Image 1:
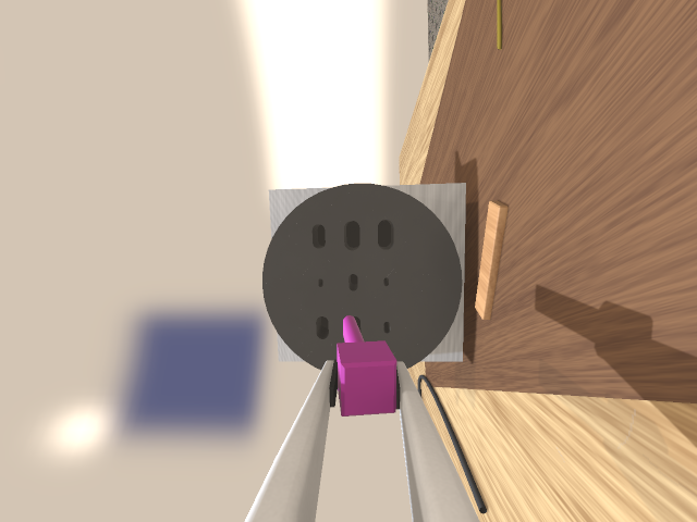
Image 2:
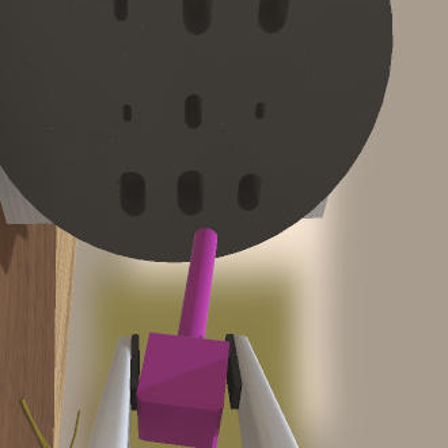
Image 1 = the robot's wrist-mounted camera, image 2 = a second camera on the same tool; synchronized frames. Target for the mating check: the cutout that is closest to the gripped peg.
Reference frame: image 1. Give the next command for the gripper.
Tilt the gripped peg's back end 9° left, pivoting on its tip. Move the gripped peg 1.6 mm left and 5.8 mm up in the image. Then push it straight in.
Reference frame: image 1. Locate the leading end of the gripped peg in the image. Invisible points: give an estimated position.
(349, 327)
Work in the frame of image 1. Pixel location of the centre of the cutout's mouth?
(353, 282)
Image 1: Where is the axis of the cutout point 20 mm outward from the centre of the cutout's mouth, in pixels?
(352, 288)
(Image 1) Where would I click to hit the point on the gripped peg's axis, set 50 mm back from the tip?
(365, 378)
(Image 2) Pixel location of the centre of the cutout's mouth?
(193, 112)
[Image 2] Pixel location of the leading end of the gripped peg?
(205, 245)
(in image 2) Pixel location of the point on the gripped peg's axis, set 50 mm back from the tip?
(182, 396)
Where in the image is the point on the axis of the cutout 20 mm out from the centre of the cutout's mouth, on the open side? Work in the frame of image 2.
(196, 140)
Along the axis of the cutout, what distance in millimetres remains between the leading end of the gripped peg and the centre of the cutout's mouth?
82.8 mm
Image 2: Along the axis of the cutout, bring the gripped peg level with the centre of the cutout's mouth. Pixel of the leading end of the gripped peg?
(190, 96)
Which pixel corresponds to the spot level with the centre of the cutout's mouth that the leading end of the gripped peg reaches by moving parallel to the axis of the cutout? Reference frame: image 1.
(355, 290)
